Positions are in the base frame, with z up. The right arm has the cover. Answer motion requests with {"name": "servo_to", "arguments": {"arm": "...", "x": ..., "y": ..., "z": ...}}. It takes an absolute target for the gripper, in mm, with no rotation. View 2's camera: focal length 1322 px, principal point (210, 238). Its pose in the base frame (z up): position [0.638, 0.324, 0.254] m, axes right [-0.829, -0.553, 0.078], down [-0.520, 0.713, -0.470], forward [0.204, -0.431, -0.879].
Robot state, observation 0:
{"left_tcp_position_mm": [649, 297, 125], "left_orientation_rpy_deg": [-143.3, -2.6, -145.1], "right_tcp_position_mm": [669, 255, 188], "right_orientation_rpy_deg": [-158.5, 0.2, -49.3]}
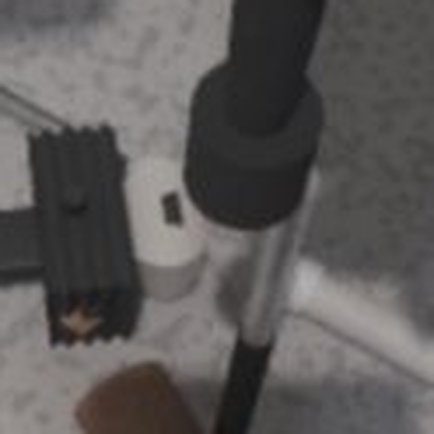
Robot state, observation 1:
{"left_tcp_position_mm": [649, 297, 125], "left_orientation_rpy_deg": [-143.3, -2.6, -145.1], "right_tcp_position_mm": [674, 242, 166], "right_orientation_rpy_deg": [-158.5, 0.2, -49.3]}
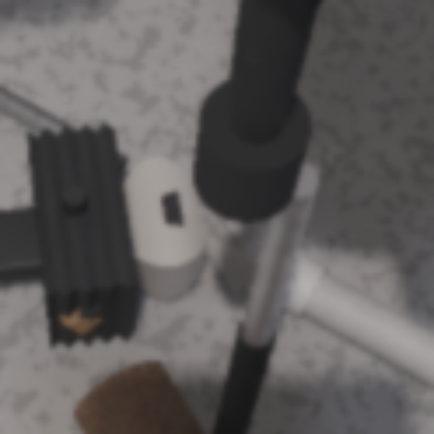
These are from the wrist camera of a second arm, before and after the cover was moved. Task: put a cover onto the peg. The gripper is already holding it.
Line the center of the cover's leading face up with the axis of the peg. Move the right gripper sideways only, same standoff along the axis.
{"name": "servo_to", "arguments": {"arm": "right", "x": 668, "y": 238, "z": 166}}
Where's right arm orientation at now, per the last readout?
[-158.5, 0.2, -49.3]
